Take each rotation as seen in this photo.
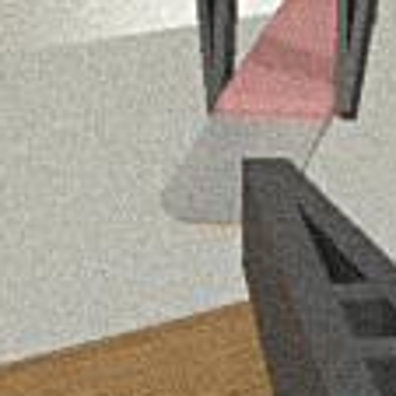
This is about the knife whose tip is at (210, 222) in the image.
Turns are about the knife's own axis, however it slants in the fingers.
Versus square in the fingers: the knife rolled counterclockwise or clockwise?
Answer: clockwise
